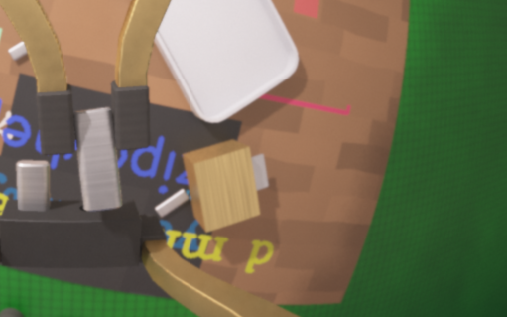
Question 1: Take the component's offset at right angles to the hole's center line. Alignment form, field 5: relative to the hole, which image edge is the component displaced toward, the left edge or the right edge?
Right edge
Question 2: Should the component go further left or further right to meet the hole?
left
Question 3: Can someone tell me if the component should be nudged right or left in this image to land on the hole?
It should be nudged left.
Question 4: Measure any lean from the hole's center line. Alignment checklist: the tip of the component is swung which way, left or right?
right
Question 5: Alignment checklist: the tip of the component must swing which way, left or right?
left
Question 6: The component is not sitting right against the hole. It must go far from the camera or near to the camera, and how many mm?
Far from the camera, by 17.9 mm.
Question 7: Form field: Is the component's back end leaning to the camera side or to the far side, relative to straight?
The back end leans 7° to the far side.
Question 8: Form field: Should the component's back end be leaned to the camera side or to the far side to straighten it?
The back end should be leaned 7° to the camera side.
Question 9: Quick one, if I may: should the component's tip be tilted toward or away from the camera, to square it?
Away
